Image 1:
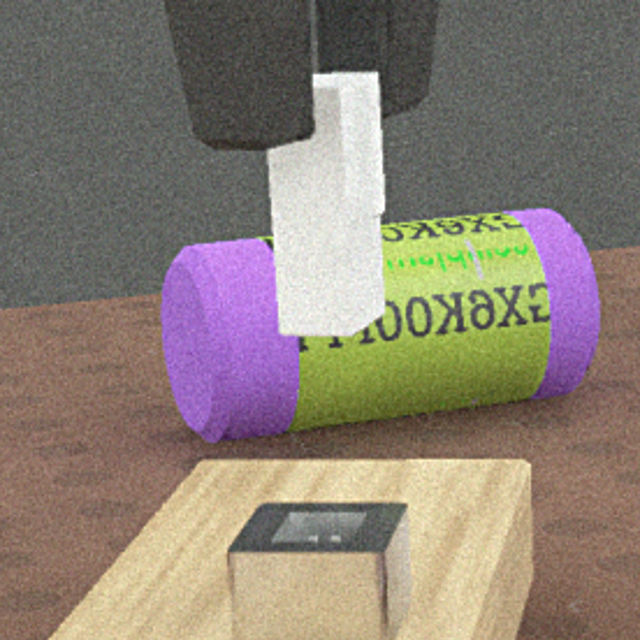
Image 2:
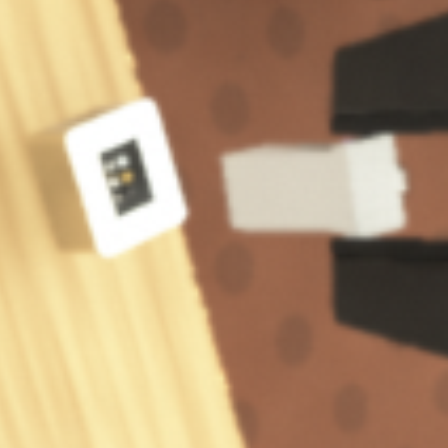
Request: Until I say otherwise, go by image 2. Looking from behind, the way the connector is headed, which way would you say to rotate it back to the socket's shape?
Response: Counterclockwise.
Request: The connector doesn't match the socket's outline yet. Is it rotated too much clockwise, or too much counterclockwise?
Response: It's rotated too much clockwise.
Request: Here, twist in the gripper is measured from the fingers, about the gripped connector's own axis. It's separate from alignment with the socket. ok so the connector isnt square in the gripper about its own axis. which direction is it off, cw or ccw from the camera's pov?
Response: ccw
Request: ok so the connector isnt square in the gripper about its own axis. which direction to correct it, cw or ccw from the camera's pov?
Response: cw
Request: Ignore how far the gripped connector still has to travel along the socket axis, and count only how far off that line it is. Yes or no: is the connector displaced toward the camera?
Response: No
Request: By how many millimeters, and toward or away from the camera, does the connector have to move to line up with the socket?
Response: 3 mm toward the camera.
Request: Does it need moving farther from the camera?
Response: No.
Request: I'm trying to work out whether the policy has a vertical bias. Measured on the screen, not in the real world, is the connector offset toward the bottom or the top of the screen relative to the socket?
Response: Bottom
